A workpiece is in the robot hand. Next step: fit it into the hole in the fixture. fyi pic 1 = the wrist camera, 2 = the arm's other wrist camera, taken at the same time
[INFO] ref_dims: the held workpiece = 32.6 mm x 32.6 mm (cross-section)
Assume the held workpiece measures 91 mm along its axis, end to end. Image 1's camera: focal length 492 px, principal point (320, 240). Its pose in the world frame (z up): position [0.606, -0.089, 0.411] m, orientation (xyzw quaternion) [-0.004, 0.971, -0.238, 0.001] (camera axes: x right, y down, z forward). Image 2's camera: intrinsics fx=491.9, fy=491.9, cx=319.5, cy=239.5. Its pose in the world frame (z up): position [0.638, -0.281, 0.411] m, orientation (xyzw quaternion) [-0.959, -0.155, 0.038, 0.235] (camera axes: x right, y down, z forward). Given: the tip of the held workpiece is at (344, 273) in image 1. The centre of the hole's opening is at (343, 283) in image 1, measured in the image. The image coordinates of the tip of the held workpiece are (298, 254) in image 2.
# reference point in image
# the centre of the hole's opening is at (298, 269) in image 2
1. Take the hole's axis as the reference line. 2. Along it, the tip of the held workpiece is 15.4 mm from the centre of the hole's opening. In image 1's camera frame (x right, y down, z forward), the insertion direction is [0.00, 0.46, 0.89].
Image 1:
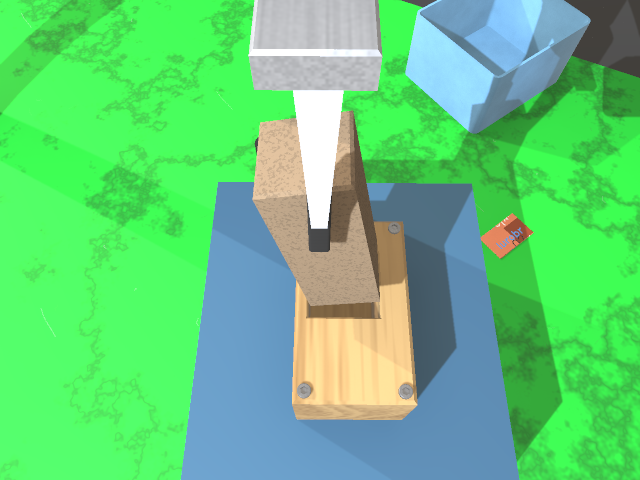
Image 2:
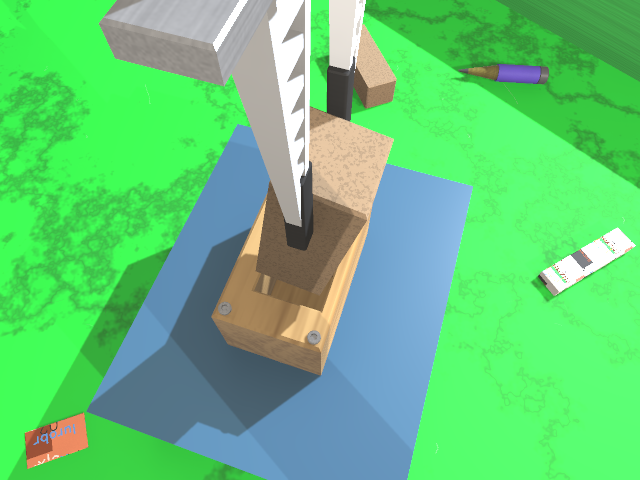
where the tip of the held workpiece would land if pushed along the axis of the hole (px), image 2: (299, 267)
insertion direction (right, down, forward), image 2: [0.00, 0.46, 0.89]
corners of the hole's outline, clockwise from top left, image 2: (278, 230), (341, 249), (320, 310), (253, 289)
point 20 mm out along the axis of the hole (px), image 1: (345, 267)
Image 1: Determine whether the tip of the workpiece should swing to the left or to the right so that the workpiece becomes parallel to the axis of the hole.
left
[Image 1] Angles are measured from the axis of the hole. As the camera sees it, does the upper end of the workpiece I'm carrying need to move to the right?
Yes
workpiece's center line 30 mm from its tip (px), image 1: (334, 243)
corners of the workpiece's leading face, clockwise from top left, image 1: (314, 248), (374, 243), (377, 300), (313, 304)
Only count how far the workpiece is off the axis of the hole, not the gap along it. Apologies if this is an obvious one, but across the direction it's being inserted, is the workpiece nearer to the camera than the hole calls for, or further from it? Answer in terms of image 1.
nearer
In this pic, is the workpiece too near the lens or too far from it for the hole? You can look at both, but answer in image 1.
Too near
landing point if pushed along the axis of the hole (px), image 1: (343, 285)
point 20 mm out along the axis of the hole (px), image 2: (297, 252)
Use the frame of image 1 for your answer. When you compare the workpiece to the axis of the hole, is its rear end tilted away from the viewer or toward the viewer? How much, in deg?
away, 1 degree
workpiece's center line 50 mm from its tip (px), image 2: (314, 211)
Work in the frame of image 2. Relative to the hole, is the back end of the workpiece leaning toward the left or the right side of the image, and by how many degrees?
Toward the right side, 9 degrees
